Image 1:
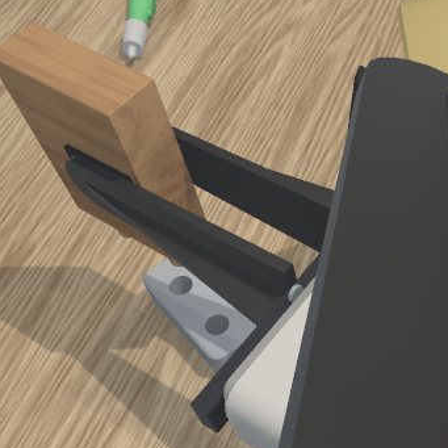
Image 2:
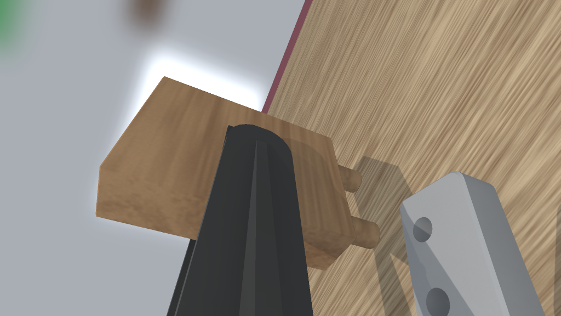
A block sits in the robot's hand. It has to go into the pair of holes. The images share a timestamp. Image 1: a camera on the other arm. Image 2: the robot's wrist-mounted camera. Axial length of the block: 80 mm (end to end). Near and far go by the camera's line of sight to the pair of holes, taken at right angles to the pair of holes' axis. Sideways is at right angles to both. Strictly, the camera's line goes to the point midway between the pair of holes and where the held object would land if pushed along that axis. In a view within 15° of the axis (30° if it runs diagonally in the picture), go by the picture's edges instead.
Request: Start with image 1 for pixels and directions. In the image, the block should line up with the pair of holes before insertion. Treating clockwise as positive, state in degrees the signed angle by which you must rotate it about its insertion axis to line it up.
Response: +15°
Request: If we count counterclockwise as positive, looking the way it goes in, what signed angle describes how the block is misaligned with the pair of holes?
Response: 15°
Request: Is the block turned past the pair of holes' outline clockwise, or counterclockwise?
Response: counterclockwise
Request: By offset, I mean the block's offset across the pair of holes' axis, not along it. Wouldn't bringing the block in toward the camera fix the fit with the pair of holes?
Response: Yes
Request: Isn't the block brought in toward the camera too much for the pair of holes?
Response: No
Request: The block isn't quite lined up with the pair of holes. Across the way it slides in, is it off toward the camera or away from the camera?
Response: away
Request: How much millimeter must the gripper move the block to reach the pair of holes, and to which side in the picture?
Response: 5 mm to the right
